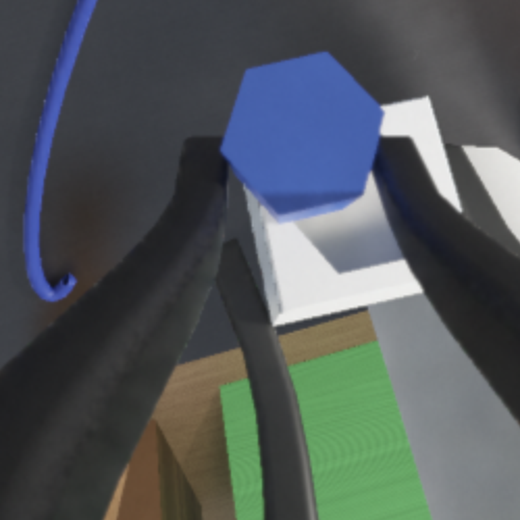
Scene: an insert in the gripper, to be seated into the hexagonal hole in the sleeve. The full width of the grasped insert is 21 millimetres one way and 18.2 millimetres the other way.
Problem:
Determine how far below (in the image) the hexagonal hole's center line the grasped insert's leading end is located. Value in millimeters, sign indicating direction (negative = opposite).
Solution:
-6

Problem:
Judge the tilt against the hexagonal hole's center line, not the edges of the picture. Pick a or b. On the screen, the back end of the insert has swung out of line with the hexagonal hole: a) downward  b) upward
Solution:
a

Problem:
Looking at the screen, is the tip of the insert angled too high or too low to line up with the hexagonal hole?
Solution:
Too high

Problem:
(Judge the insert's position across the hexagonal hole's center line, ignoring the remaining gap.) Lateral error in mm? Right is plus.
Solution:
-10 mm

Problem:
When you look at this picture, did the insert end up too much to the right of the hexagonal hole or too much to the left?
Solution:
left

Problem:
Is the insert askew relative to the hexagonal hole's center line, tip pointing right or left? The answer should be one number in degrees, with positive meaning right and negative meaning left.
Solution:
2

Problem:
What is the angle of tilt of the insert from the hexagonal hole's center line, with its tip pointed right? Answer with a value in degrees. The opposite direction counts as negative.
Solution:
2
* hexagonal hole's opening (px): (358, 199)
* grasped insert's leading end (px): (297, 161)
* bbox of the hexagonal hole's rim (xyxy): [289, 130, 428, 272]
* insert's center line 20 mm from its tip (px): (300, 147)
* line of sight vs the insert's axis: 6 deg
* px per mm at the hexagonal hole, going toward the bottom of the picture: 6.3
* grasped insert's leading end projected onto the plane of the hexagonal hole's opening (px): (297, 162)
